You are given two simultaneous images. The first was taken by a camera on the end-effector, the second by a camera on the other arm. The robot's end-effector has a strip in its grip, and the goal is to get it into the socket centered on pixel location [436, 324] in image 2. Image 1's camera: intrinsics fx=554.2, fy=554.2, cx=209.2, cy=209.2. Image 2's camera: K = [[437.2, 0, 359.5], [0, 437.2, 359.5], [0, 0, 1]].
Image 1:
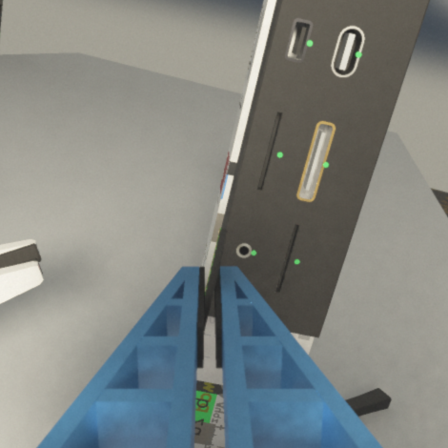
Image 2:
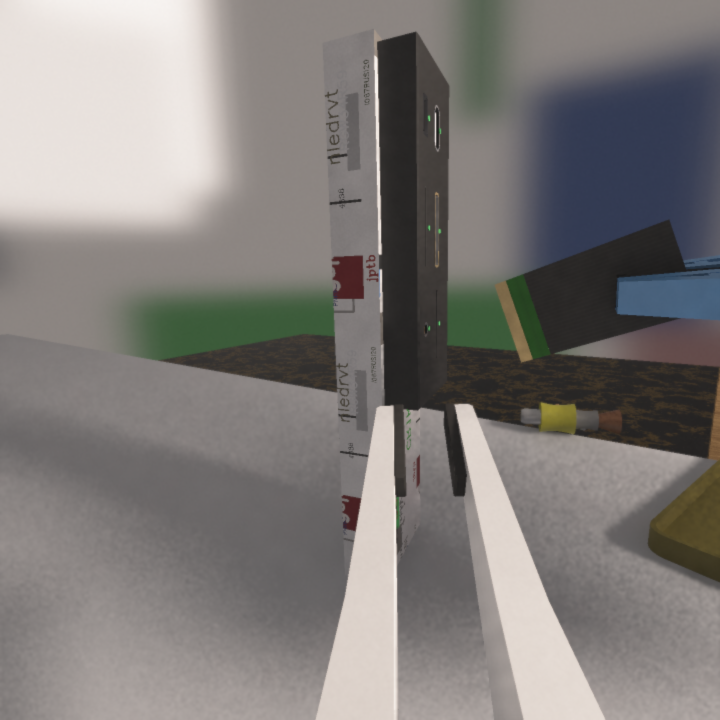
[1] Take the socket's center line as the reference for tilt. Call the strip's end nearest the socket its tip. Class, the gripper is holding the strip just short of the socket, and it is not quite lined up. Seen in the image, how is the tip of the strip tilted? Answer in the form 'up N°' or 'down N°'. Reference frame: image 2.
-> down 20°
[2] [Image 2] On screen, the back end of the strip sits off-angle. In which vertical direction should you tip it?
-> Down
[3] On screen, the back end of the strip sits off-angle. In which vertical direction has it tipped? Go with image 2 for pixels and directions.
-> Up
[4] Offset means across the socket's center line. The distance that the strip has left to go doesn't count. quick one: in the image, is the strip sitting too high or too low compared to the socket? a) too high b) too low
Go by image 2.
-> a
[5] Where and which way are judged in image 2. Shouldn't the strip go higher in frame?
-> No
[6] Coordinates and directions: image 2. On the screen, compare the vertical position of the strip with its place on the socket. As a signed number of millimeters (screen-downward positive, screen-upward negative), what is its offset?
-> -0.8 mm
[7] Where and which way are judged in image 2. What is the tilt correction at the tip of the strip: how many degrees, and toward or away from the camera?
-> 6° toward the camera
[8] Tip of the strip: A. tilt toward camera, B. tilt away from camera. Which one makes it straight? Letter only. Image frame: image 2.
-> A
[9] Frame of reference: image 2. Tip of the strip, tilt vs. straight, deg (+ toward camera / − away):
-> -6°
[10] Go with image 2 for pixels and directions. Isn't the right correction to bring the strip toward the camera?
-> No
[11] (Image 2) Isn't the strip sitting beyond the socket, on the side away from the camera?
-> No
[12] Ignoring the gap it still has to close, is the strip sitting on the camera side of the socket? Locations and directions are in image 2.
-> Yes
